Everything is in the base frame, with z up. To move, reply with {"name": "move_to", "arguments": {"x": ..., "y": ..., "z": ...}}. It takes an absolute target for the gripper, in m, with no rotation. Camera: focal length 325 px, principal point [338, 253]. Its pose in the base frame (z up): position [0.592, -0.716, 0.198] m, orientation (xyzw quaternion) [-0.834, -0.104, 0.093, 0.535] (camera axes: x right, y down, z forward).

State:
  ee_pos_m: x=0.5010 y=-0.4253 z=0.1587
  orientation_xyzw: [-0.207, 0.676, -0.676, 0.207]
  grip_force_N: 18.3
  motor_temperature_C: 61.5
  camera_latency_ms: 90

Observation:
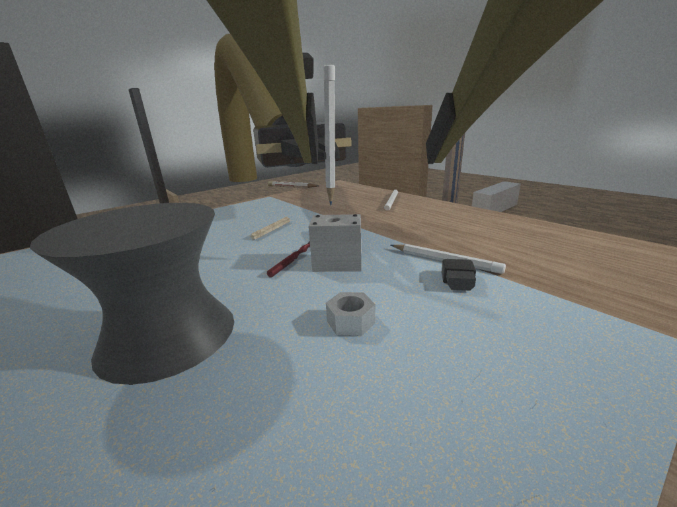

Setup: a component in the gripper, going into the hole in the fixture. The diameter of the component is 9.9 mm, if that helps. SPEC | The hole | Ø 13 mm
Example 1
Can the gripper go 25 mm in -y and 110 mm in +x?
{"name": "move_to", "arguments": {"x": 0.6110, "y": -0.4503, "z": 0.1587}}
